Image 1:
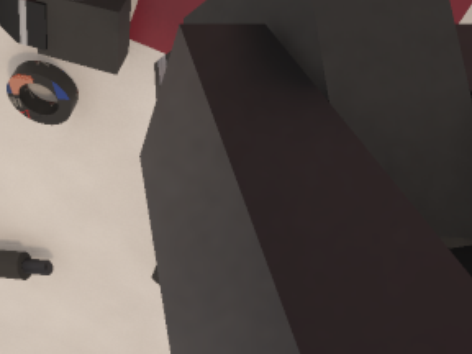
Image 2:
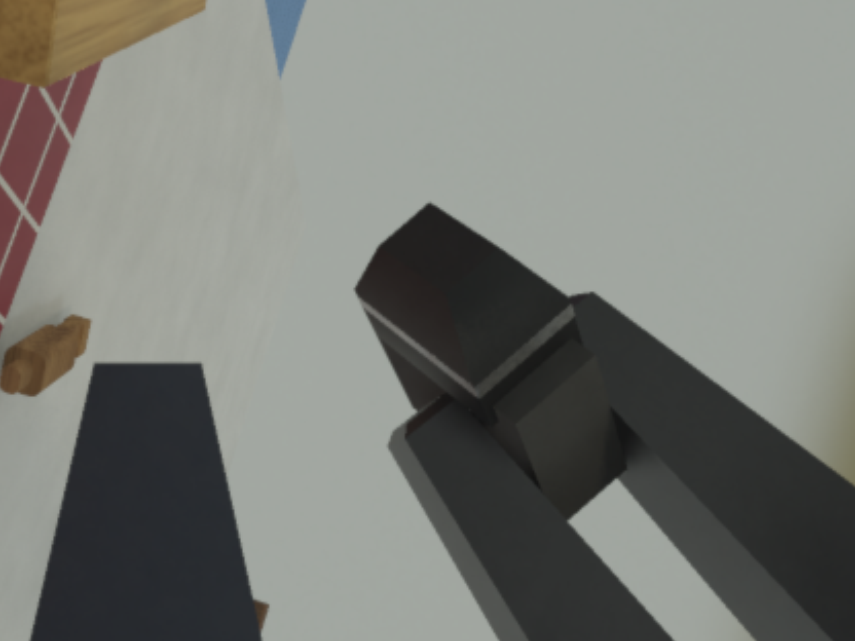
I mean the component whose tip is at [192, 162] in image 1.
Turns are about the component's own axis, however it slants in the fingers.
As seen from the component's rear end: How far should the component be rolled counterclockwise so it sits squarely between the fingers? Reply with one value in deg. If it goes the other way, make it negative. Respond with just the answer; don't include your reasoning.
3
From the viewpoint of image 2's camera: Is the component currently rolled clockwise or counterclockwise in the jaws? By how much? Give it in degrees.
counterclockwise, 3°
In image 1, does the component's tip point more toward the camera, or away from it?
away
